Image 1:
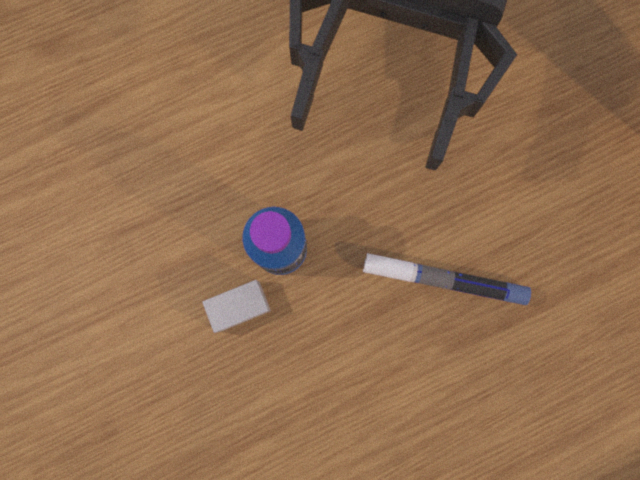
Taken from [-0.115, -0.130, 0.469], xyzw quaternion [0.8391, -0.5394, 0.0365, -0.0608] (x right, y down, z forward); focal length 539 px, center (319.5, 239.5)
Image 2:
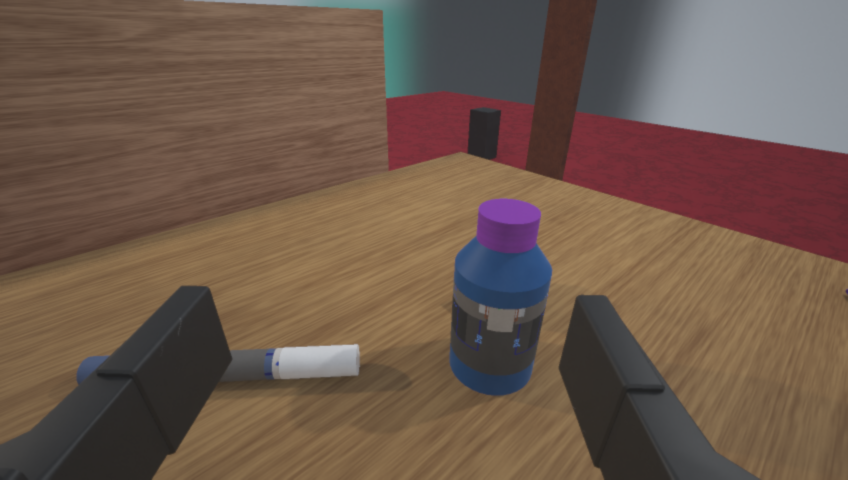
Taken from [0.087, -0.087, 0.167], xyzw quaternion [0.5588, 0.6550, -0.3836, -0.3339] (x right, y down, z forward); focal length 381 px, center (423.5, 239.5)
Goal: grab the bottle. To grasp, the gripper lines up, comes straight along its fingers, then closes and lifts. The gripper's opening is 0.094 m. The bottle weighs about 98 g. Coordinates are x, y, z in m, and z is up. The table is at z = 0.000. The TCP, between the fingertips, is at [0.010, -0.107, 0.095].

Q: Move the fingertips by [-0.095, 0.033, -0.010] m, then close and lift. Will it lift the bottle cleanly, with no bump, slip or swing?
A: Yes

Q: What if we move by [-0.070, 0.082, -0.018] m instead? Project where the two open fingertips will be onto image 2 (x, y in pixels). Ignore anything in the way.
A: [506, 268] and [729, 273]

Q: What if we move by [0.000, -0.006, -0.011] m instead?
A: [212, 351] and [536, 359]

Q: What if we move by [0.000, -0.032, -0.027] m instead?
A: [151, 377] and [444, 386]

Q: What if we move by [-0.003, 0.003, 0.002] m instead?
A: [235, 314] and [576, 322]

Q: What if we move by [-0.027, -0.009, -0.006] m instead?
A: [250, 284] and [522, 291]

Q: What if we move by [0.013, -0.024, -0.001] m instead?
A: [107, 350] and [476, 360]

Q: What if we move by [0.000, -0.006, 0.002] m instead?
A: [202, 317] and [546, 326]

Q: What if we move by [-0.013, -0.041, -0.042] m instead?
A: [170, 376] and [422, 383]
